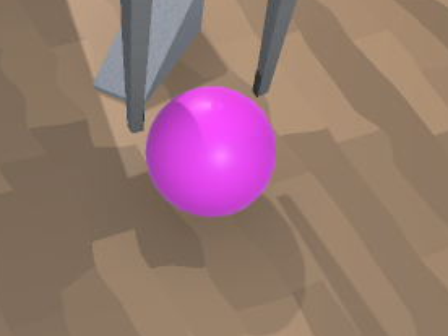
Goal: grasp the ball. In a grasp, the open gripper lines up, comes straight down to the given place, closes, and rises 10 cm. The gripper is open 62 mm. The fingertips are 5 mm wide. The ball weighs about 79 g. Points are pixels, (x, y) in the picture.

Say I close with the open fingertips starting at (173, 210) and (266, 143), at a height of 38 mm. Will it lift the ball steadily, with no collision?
No.
